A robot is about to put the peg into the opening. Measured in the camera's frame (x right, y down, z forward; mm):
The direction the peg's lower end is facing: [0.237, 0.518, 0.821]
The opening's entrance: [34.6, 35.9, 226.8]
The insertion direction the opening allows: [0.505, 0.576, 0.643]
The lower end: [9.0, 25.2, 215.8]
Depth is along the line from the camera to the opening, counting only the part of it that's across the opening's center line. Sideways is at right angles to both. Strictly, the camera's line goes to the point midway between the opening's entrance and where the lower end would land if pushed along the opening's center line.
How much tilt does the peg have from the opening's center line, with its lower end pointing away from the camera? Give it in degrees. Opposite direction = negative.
+16.6

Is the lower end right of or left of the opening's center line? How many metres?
Left, 0.012 m

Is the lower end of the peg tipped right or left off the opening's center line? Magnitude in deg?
Left, 9.0 degrees

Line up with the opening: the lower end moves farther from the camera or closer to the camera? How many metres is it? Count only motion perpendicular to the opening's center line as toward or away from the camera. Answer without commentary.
Closer, 0.008 m
